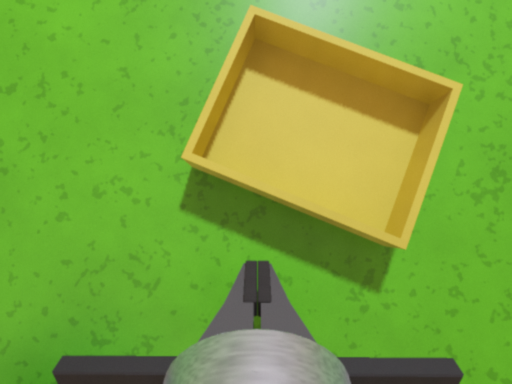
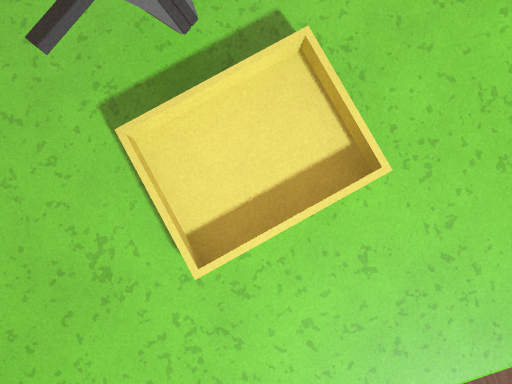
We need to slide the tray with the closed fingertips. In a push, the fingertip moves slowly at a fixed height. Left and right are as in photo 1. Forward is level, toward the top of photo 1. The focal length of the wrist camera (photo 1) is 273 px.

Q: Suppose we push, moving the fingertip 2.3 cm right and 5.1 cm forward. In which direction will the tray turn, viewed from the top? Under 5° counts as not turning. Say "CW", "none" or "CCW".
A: none

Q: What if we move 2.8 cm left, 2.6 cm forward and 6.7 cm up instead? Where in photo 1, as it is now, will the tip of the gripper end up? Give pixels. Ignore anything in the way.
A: (153, 208)

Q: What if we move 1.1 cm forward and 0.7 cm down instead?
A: (257, 243)
